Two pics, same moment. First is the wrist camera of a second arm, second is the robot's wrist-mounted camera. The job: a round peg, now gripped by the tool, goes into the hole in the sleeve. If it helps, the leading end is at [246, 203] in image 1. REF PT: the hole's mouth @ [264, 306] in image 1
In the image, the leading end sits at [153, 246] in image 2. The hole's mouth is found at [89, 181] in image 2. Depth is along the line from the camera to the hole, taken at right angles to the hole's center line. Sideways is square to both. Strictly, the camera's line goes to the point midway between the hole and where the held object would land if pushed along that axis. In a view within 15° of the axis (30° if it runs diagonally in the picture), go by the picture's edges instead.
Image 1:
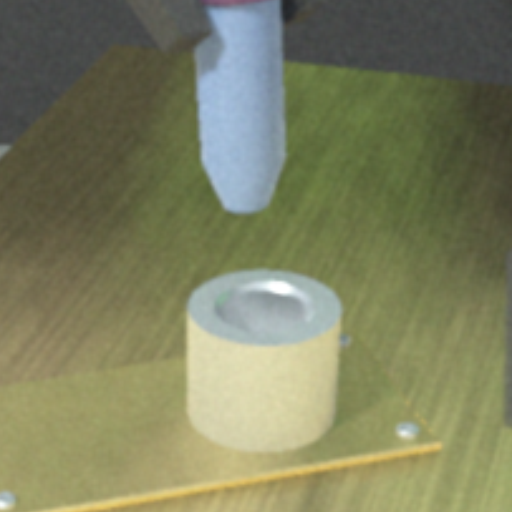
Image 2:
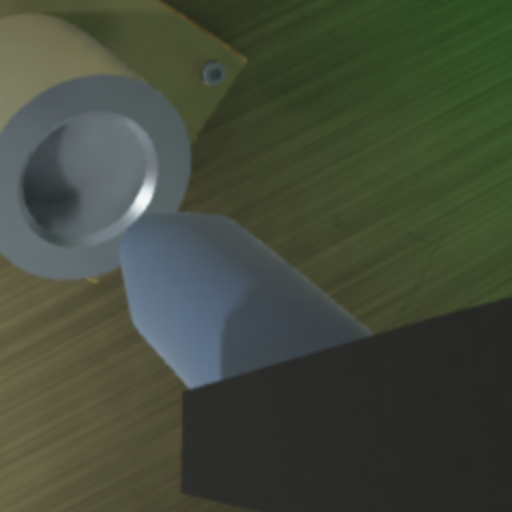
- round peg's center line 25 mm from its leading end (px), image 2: [265, 350]
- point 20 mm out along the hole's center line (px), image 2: [151, 254]
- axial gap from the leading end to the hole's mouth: 24.1 mm
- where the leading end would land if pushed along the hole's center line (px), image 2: [76, 159]
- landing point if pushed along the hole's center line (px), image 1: [243, 304]
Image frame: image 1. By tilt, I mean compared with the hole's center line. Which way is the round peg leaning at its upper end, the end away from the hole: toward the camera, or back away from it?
Back away from it
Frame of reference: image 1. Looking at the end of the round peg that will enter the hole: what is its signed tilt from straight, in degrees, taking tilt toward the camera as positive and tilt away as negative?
5°
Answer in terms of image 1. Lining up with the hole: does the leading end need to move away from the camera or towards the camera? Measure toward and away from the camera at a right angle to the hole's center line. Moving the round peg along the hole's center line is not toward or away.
towards
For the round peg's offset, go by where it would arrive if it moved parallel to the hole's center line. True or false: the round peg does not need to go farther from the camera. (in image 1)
True
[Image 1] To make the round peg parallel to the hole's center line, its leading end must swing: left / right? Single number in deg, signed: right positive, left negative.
-4
